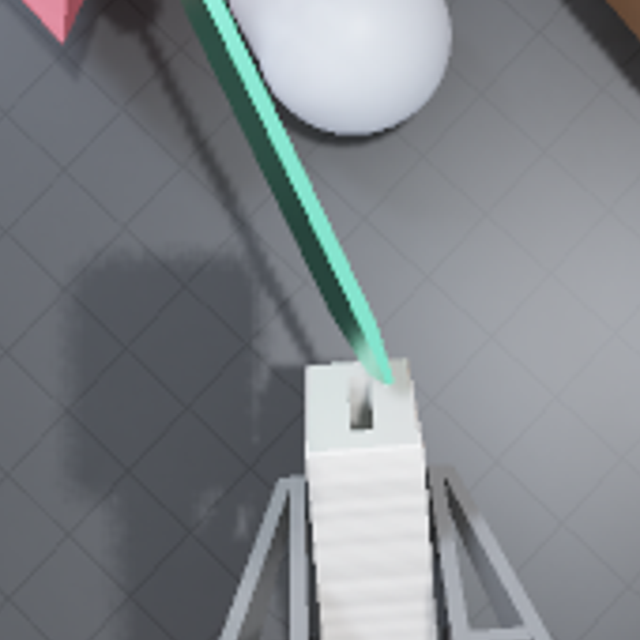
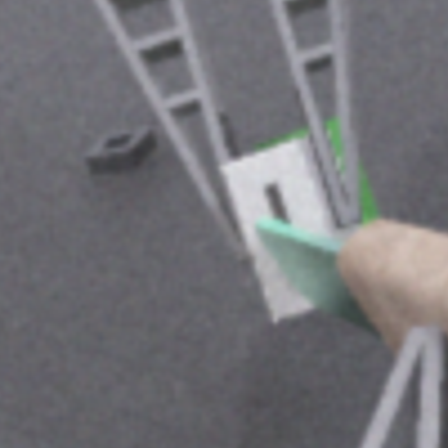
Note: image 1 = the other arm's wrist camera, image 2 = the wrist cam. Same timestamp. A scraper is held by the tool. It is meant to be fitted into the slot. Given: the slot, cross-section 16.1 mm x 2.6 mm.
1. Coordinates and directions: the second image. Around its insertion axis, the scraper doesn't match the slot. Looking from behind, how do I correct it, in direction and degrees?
Clockwise by 16°
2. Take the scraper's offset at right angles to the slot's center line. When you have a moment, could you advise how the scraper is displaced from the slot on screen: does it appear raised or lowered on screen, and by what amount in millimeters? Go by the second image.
Lowered, 3.5 mm
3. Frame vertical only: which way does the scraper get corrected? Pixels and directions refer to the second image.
Toward the top
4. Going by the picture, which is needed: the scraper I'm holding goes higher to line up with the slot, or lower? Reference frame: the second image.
higher
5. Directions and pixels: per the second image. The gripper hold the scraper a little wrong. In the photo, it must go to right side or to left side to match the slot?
Right side
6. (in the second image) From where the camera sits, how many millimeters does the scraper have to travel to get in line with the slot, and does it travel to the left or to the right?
1.6 mm, to the right
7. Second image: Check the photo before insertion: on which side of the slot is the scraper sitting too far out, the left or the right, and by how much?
The left, 1.6 mm
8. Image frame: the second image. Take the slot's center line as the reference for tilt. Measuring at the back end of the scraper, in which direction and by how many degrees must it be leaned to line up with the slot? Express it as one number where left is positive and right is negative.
+21°
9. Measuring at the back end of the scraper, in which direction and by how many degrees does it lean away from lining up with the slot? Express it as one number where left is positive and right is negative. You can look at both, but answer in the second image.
-21°
